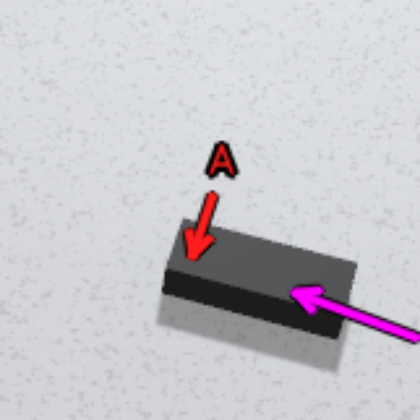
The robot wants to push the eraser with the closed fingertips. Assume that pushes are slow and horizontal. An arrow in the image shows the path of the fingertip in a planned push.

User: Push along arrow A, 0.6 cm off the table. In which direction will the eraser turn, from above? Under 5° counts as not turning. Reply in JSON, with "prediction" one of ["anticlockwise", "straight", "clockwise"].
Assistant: {"prediction": "anticlockwise"}

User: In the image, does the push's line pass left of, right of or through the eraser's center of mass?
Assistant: Left of it

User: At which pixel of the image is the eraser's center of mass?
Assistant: [258, 278]

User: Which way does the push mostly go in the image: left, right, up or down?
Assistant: down

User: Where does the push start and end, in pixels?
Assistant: From [212, 196] to [192, 255]
